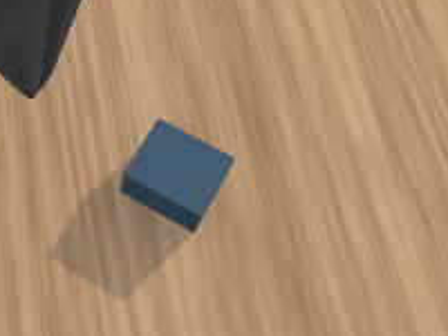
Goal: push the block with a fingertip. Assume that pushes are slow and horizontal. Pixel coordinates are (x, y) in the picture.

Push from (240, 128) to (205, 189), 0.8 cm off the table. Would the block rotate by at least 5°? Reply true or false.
true
